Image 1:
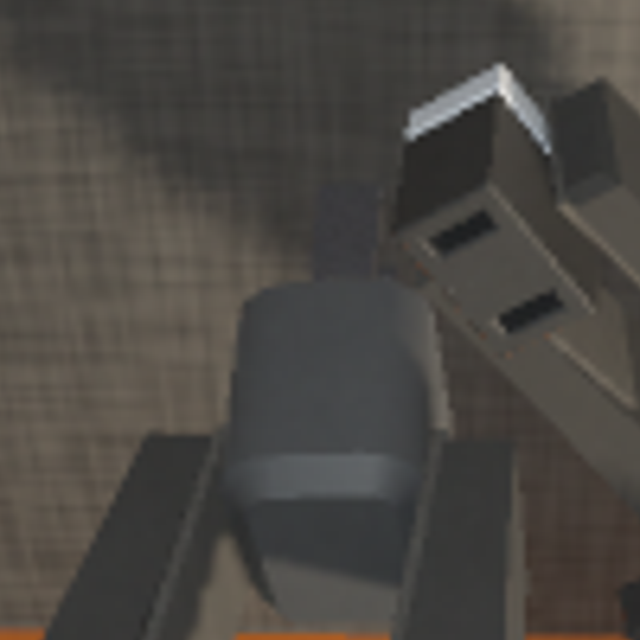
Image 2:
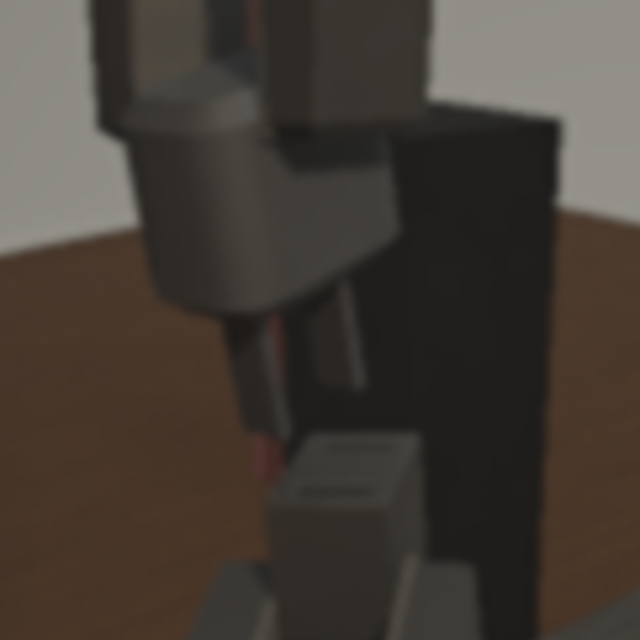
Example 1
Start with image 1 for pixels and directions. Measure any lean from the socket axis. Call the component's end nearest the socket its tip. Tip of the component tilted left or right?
Left

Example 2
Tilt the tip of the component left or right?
Right

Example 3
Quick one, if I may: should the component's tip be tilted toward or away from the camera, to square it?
Away

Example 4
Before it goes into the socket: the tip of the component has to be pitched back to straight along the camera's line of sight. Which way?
Away from the lens

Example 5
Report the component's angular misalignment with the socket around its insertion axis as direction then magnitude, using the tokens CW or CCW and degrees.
CW 31

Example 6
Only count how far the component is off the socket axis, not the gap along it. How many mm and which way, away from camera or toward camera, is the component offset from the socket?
5 mm toward the camera.

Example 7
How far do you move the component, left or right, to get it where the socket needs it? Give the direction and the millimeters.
15 mm right

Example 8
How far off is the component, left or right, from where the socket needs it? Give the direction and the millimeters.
15 mm left
